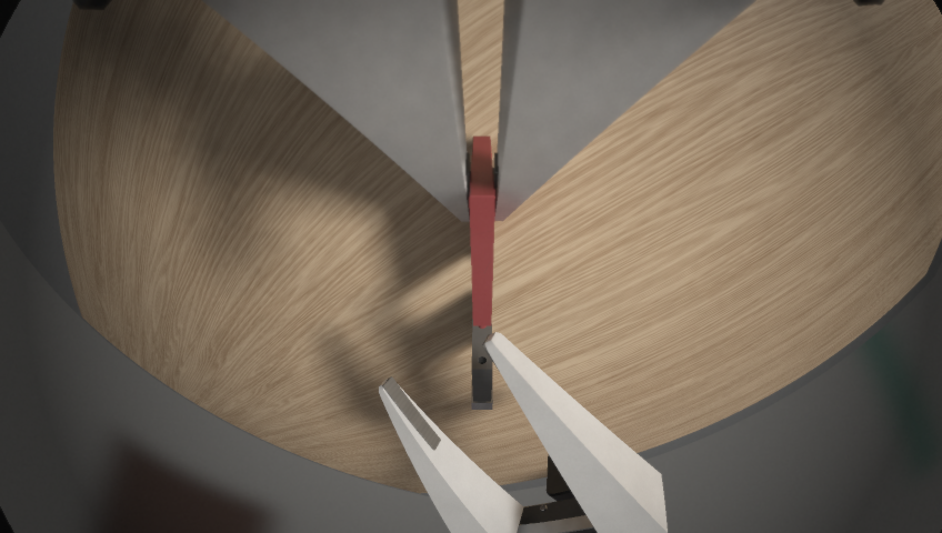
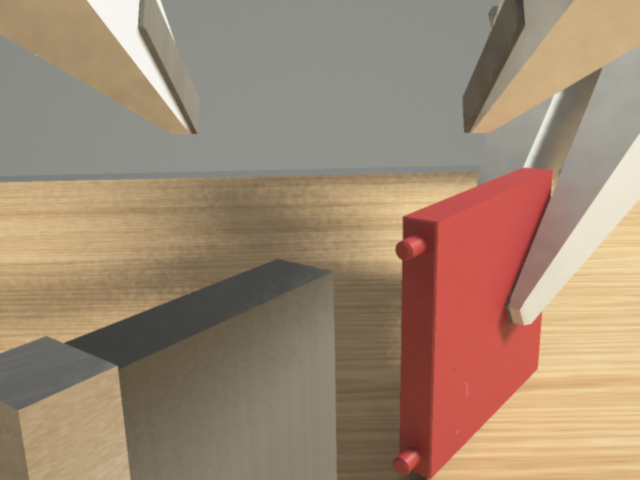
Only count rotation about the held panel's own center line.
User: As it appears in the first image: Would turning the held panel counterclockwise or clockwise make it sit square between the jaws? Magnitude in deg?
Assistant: 0°

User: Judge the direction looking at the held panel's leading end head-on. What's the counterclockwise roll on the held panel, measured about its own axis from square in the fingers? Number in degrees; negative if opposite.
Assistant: 0
